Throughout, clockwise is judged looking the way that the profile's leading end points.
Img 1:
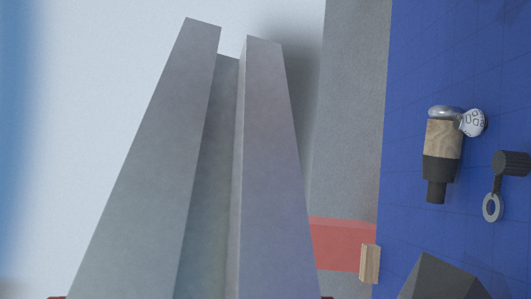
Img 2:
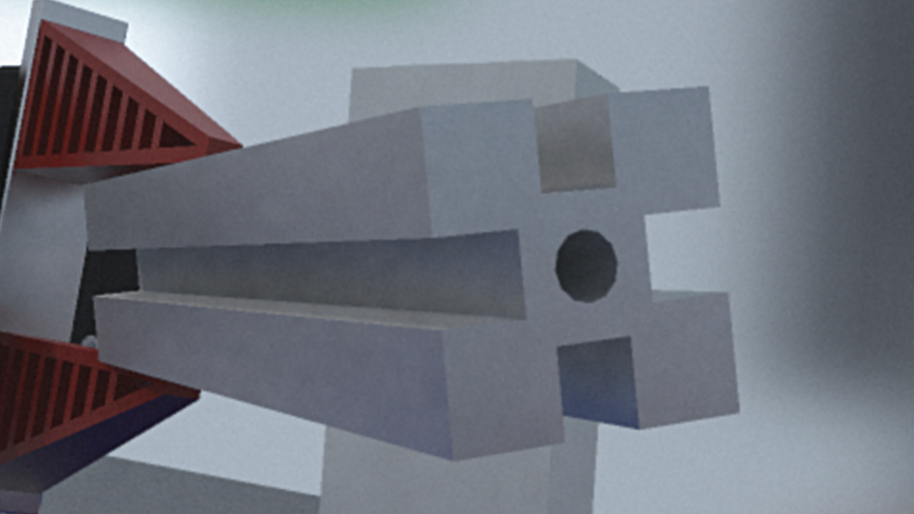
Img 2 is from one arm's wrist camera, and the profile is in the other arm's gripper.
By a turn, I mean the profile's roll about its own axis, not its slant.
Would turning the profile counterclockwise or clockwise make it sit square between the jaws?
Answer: counterclockwise
